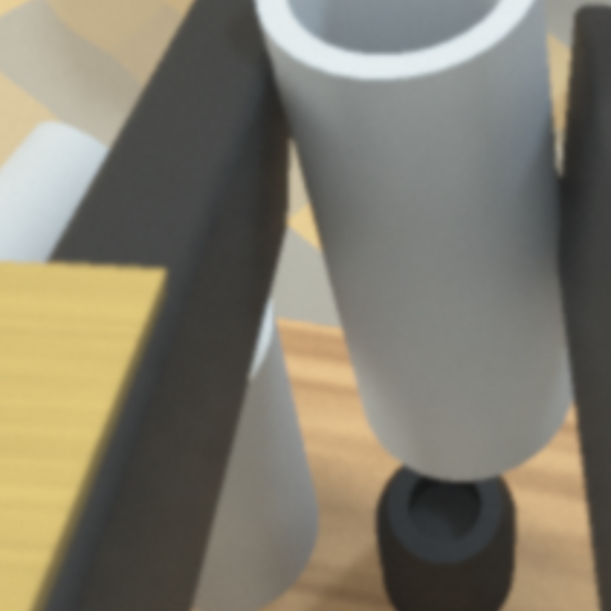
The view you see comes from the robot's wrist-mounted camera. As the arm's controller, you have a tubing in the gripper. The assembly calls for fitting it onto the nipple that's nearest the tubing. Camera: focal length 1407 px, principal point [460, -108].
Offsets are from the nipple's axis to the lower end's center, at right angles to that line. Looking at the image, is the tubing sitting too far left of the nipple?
No
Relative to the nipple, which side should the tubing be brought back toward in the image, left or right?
Left
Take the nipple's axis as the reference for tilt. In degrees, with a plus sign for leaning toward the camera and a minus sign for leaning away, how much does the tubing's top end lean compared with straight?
-7°
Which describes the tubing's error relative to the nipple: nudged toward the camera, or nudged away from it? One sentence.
It's nudged away from the camera.
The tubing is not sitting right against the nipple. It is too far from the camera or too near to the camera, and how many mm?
Too far from the camera, by 1.1 mm.
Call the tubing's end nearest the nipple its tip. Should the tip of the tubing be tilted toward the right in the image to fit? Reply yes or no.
no
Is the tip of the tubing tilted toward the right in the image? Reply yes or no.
yes
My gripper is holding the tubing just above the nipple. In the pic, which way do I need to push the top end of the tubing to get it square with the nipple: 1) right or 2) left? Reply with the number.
1
